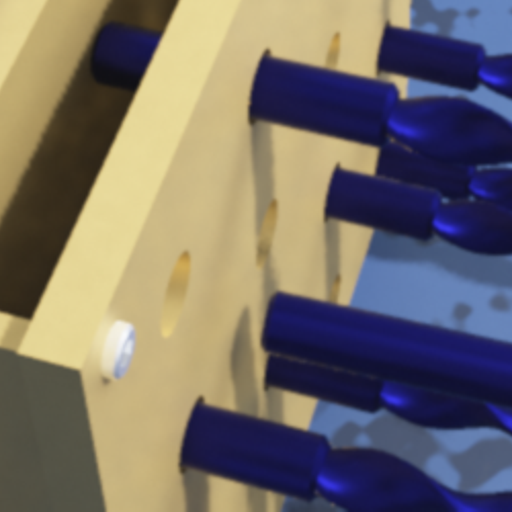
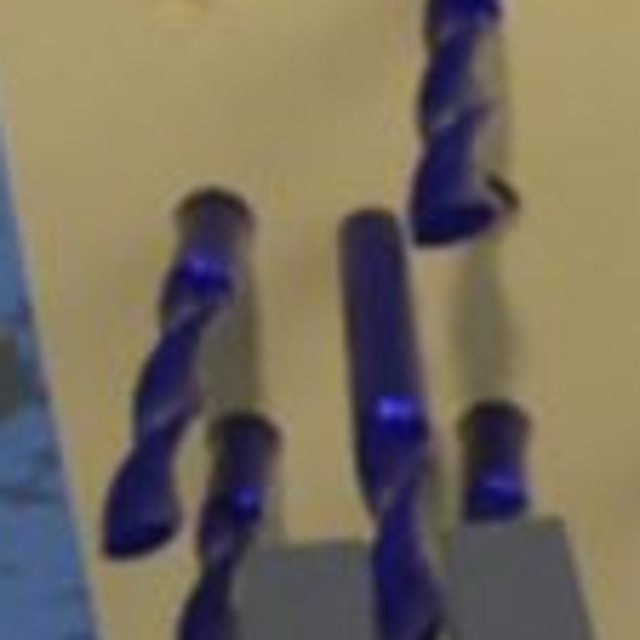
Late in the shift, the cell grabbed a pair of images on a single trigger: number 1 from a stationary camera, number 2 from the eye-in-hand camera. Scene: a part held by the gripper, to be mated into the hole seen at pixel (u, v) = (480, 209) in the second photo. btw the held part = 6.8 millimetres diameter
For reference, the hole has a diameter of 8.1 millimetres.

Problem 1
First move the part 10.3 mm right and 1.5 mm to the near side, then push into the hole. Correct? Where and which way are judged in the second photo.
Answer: No. Tilt the part's back end 6° left and 6° to the near side, pivoting on its leading end. Then make that move, and guide it straight in.
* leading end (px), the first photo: [265, 320]
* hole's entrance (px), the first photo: [267, 234]
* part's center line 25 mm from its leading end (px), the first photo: [495, 372]
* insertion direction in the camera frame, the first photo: [-0.95, -0.19, 0.23]
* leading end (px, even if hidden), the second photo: [370, 231]
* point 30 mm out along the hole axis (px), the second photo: [478, 371]
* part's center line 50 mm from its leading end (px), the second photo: [408, 591]
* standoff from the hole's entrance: 3.1 mm
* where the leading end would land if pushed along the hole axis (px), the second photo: [371, 217]
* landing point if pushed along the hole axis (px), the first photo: [238, 313]
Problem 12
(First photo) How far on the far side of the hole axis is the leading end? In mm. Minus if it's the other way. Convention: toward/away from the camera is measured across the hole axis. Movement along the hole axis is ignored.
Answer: -5.4
